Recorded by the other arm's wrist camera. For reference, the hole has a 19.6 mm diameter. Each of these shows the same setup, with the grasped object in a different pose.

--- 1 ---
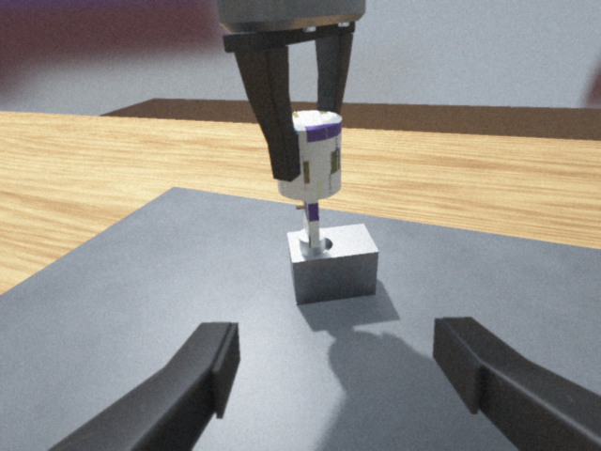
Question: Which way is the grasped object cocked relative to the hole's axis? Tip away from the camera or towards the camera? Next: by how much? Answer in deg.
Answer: 0°
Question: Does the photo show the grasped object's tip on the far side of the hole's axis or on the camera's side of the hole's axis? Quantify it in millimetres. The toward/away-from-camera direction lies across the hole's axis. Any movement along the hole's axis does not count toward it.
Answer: 7.5 mm to the camera's side
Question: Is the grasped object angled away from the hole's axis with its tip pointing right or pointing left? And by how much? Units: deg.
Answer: 0°
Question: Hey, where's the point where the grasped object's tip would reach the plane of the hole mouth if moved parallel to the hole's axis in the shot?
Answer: (312, 251)
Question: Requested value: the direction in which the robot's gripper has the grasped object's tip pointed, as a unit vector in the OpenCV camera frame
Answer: [0.06, 0.85, 0.53]
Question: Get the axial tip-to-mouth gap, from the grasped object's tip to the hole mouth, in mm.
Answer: 2.0

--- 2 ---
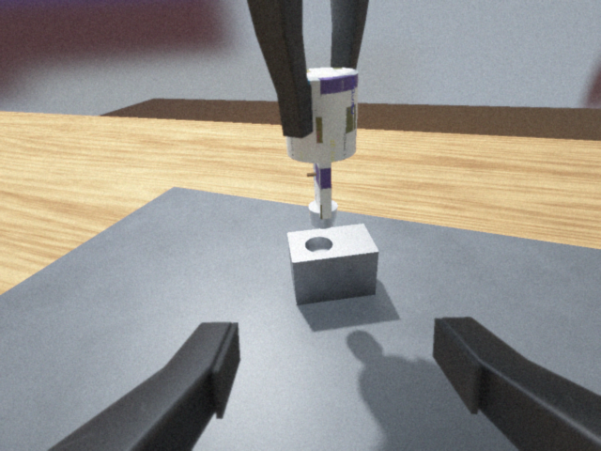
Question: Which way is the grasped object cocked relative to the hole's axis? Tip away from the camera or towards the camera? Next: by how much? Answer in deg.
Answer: 0°
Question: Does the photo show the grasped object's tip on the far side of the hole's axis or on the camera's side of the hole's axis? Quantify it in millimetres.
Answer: 10.8 mm to the camera's side
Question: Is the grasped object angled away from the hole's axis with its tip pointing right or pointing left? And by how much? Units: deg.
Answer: 0°
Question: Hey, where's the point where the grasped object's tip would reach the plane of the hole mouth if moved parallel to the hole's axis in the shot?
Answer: (324, 253)
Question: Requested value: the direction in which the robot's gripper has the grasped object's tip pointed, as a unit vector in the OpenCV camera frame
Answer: [0.06, 0.85, 0.53]
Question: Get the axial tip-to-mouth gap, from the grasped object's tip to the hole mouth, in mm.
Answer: 24.5

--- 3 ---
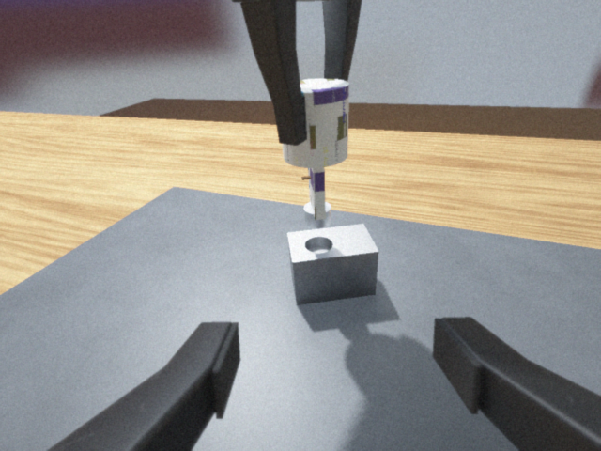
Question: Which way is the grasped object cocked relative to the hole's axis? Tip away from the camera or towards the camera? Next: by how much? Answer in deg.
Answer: 0°
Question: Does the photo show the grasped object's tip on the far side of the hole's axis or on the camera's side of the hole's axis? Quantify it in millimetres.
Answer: 0.0 mm
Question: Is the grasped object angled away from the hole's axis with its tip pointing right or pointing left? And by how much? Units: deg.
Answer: 0°
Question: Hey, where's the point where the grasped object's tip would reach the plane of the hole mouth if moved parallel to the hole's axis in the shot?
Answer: (318, 244)
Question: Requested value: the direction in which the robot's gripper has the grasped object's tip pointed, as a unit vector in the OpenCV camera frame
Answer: [0.06, 0.85, 0.53]
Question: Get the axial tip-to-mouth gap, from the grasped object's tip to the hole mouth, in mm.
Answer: 17.7

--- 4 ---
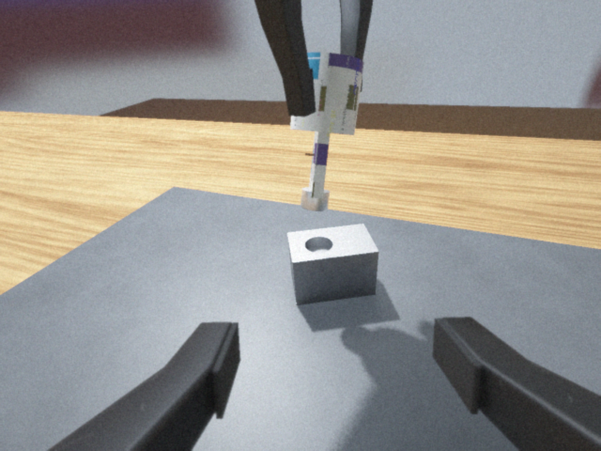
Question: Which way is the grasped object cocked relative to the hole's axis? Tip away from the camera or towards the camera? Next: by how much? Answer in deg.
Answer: 17° towards
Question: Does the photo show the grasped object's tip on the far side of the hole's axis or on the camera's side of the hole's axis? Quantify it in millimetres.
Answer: 4.6 mm to the camera's side
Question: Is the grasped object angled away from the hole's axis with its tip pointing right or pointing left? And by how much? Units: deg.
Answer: 8° left
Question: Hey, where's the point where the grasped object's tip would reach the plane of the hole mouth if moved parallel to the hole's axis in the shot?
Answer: (315, 248)
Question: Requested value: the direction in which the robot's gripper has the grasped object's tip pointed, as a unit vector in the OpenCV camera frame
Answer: [-0.09, 0.96, 0.27]
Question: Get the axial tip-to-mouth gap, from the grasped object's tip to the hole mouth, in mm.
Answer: 31.1

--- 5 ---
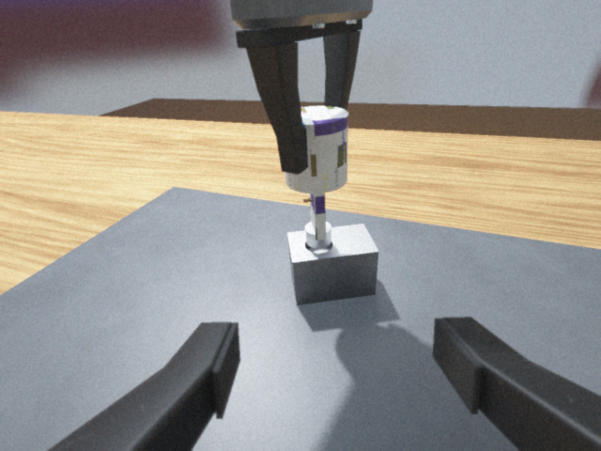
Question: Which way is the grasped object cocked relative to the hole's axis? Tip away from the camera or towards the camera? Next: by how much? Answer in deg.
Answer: 0°
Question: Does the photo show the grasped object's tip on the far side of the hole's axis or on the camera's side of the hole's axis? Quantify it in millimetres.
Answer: 0.3 mm to the camera's side
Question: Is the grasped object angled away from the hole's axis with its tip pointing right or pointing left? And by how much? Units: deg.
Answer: 0°
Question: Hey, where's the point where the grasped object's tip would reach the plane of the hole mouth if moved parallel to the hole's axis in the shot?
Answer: (318, 244)
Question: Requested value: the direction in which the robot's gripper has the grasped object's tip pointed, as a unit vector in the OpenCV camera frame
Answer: [0.06, 0.84, 0.53]
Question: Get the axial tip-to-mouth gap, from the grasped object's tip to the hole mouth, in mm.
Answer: 2.7
